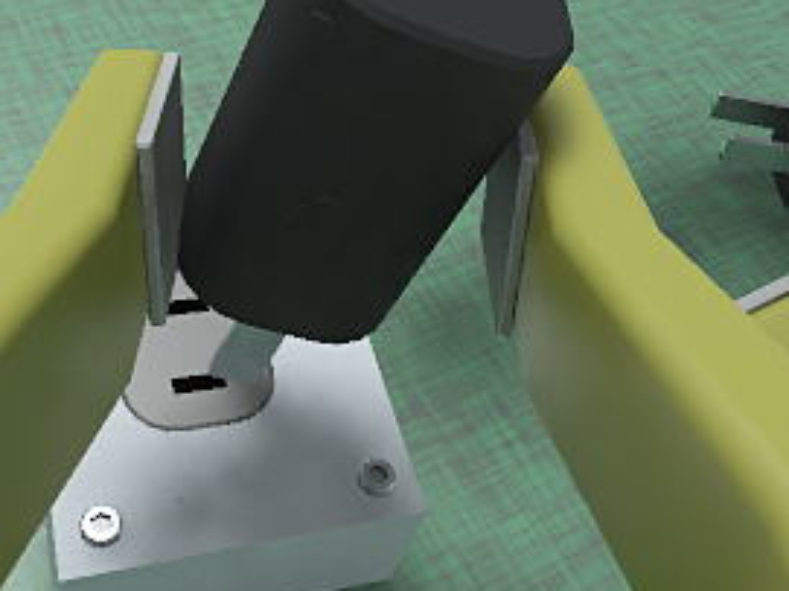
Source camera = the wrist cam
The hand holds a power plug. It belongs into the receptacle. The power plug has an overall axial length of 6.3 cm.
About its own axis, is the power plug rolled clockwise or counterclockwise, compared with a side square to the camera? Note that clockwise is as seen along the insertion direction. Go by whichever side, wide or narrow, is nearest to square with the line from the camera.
counterclockwise
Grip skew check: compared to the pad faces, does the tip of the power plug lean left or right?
left
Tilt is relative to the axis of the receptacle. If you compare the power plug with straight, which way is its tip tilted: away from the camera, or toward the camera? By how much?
Toward the camera, 3.0 degrees
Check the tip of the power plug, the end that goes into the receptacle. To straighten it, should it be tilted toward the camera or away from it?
Away from it
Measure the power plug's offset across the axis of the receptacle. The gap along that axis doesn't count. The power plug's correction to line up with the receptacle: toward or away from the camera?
Away
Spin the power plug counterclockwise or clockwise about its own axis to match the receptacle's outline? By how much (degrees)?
counterclockwise, 16.9 degrees
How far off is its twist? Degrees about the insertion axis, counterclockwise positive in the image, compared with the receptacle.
-16.9
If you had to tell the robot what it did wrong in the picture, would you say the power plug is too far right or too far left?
I'd say it's too far right.
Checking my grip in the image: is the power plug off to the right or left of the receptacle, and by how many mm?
Right, 6 mm
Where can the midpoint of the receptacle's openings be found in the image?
(190, 343)
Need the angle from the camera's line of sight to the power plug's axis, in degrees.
39.2 degrees
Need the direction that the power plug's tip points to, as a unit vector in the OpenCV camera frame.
[-0.38, 0.66, 0.65]
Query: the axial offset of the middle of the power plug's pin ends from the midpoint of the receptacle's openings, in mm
11 mm
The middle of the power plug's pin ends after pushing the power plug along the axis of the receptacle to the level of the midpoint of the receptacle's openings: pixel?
(225, 379)
